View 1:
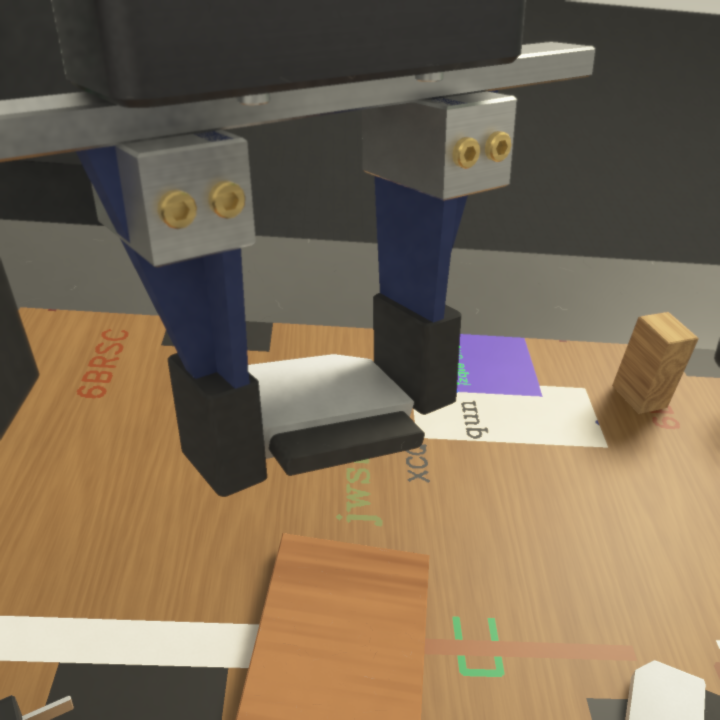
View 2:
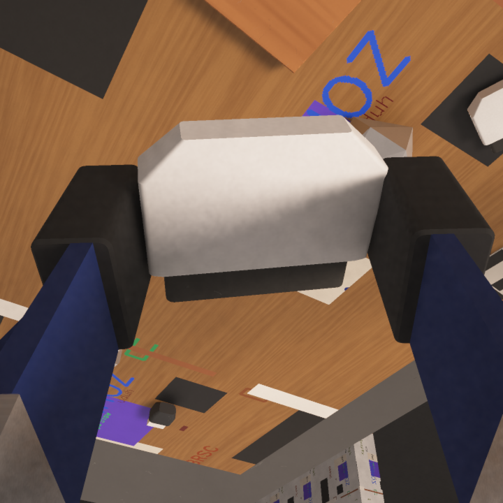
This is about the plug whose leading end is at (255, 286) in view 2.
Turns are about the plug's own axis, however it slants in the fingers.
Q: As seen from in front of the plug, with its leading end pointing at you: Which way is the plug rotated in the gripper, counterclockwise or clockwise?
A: Clockwise

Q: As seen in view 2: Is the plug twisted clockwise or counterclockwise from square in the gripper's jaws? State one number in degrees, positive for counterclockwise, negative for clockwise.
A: +9.3

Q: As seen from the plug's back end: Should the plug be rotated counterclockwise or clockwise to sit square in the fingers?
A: Clockwise

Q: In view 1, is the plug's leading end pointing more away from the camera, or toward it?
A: Toward
